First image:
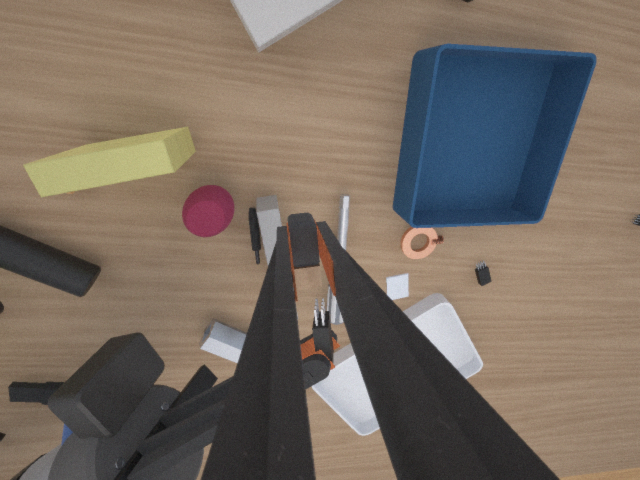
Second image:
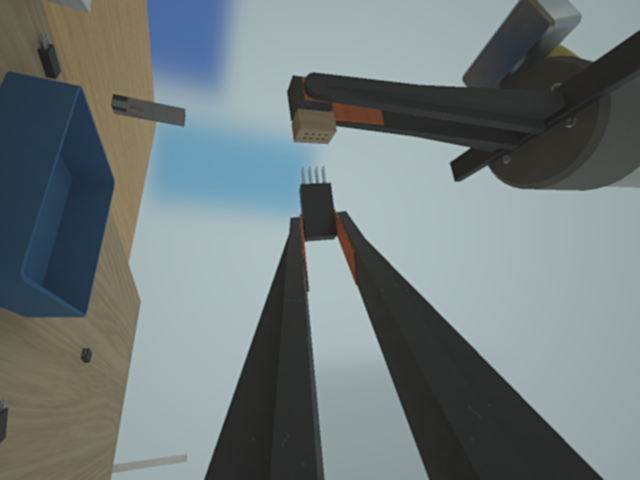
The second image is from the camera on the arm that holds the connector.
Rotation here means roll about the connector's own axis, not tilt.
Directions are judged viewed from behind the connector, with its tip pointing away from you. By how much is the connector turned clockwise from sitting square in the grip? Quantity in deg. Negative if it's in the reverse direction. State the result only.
8
